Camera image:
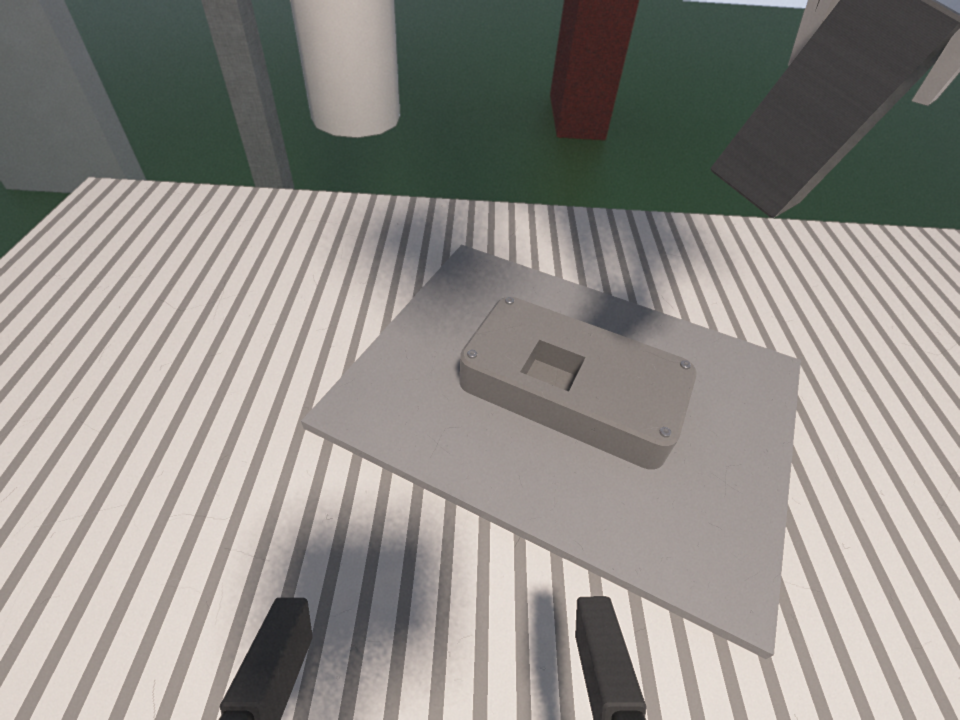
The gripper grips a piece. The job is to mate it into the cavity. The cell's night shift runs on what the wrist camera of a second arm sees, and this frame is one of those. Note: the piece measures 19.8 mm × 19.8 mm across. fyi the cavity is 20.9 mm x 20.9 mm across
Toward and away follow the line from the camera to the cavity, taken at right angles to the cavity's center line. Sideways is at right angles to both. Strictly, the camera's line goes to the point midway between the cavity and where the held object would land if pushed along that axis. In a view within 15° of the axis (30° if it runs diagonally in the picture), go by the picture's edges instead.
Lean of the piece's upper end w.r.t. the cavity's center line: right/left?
right
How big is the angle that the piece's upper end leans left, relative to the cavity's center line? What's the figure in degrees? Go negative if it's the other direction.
-16
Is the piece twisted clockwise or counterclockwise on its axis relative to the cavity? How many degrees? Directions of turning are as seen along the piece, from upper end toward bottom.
clockwise, 20 degrees
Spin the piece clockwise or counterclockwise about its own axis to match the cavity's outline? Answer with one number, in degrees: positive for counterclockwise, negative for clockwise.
20
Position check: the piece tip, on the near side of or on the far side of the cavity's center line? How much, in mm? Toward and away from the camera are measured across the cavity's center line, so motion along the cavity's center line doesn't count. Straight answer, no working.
near side, 1 mm
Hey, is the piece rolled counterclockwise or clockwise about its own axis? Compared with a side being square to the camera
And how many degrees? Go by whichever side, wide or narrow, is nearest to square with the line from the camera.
clockwise, 9 degrees
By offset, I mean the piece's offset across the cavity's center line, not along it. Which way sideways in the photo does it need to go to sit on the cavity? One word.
left
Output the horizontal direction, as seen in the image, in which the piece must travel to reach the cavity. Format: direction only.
left
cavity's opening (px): x=553, y=364
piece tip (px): x=754, y=188
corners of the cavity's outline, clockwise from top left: x=539, y=339, x=585, y=357, x=568, y=391, x=519, y=372
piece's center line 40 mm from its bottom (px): x=897, y=22
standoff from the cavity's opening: 91 mm
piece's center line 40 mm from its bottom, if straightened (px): x=842, y=7
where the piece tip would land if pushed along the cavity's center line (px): x=649, y=400
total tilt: 17 degrees
